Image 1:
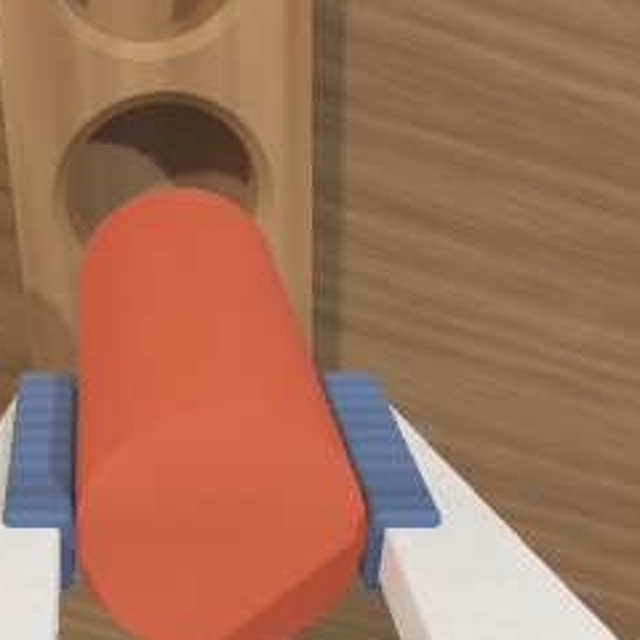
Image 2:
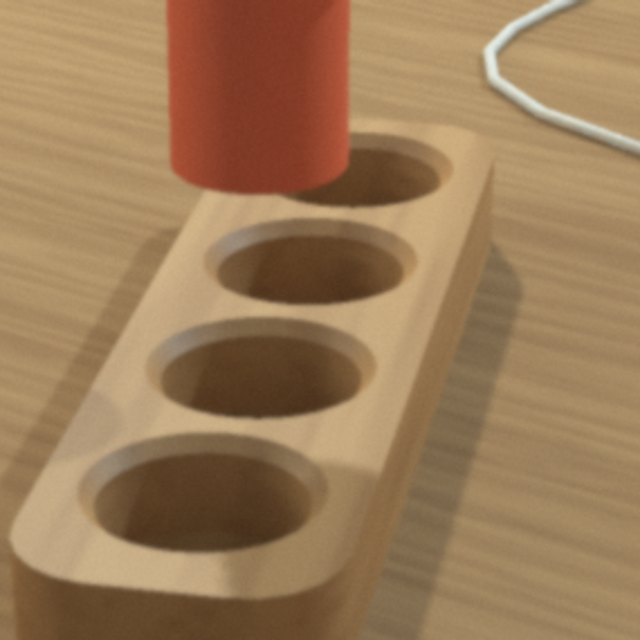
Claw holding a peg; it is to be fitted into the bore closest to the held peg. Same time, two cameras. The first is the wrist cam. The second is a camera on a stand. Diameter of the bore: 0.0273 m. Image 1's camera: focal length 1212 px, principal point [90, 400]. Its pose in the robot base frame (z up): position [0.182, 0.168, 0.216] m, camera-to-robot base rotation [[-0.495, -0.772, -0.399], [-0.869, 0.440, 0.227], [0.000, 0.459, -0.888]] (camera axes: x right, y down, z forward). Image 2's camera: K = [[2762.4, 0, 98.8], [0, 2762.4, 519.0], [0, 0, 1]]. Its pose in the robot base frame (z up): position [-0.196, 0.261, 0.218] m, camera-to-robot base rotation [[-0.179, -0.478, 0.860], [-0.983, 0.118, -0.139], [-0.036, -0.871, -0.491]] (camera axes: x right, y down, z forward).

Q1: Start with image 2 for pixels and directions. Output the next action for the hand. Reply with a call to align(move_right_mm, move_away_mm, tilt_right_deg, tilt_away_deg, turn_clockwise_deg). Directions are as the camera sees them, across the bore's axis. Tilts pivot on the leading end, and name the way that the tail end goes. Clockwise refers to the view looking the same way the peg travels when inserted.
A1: align(0.0, 0.0, 0, 0, 0)
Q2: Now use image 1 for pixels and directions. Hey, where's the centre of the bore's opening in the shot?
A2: [163, 202]
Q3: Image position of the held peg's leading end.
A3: [176, 281]
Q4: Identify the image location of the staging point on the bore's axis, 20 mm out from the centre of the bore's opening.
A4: [171, 252]
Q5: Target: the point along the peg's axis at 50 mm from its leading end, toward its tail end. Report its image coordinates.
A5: [214, 508]
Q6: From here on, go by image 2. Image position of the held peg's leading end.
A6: [259, 160]
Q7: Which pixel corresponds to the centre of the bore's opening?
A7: [260, 366]
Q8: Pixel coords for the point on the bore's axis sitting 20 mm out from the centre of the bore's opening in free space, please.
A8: [259, 229]
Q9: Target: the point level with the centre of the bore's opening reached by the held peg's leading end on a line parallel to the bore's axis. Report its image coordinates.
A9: [260, 366]
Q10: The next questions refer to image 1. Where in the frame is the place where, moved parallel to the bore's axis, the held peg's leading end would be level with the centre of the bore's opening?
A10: [163, 202]
